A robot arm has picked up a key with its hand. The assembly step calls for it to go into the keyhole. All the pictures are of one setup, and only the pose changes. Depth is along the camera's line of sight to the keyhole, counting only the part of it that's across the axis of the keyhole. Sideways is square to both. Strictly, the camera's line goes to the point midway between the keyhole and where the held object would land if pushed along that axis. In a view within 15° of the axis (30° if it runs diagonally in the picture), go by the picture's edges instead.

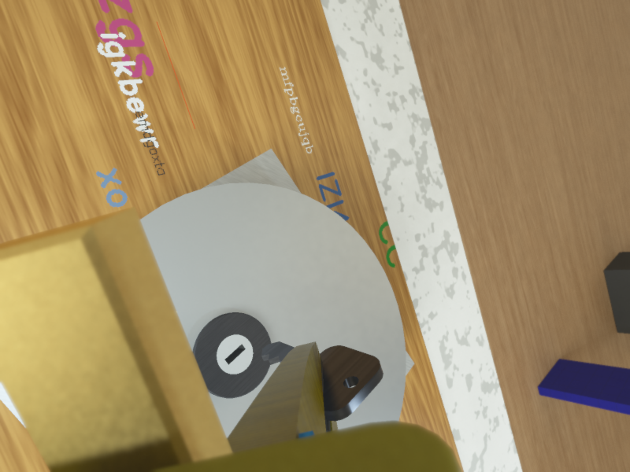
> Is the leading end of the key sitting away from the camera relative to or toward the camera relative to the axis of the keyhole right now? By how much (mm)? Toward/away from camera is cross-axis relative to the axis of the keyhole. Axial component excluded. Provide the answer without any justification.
2.5 mm away

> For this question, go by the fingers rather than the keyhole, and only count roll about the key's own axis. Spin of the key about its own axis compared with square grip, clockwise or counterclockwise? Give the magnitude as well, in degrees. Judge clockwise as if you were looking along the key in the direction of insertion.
5° counterclockwise

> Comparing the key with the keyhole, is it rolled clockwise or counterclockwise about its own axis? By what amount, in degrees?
6° clockwise

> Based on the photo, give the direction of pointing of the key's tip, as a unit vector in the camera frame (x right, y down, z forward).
[-0.66, -0.02, 0.75]

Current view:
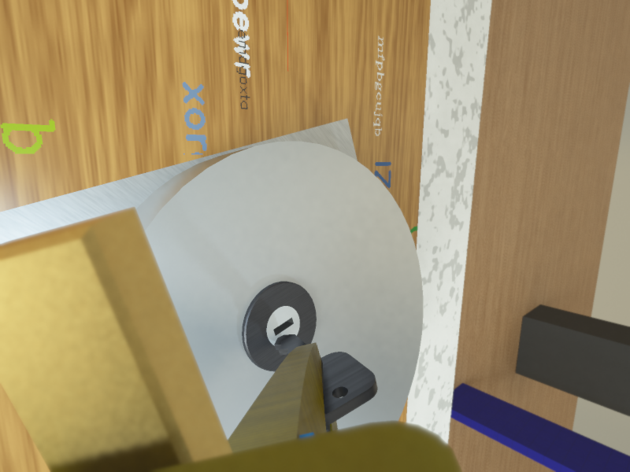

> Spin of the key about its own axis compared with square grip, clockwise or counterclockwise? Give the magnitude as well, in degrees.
1° clockwise

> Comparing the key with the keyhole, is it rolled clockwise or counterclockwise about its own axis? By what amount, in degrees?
1° clockwise

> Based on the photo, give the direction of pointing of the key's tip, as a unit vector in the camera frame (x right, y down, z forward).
[-0.46, -0.14, 0.88]

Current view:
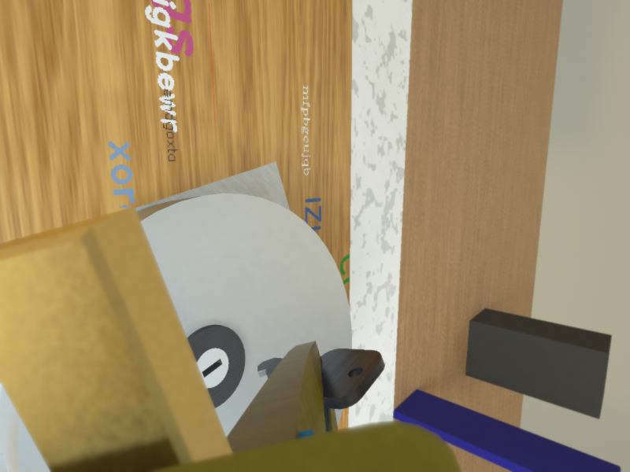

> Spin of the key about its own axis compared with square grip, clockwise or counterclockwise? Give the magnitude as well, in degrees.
1° clockwise

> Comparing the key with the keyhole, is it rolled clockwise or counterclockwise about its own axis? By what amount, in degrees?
1° clockwise

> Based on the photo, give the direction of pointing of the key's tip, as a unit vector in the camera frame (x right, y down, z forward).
[-0.73, 0.15, 0.67]
